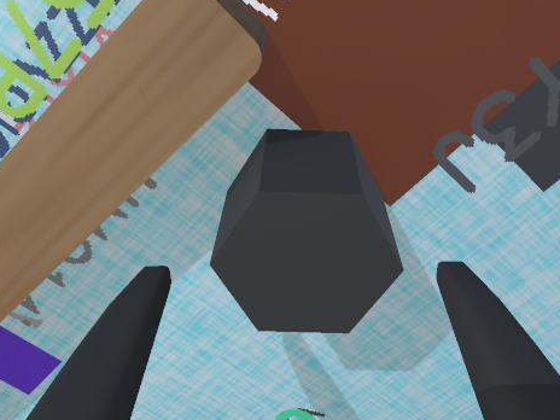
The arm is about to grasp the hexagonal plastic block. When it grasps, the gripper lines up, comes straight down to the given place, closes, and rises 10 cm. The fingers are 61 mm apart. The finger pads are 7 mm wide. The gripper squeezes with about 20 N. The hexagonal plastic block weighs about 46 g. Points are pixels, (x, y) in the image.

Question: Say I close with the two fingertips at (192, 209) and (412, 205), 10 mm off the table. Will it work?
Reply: Yes
